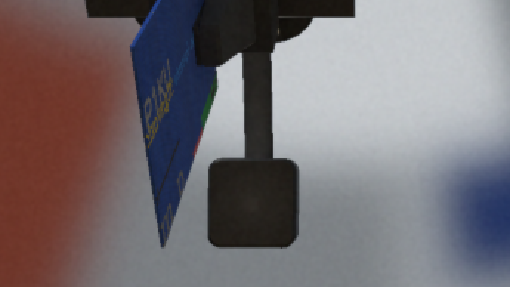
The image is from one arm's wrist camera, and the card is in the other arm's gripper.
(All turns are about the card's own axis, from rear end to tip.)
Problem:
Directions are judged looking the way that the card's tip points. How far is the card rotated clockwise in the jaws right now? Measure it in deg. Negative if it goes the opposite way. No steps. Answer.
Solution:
0
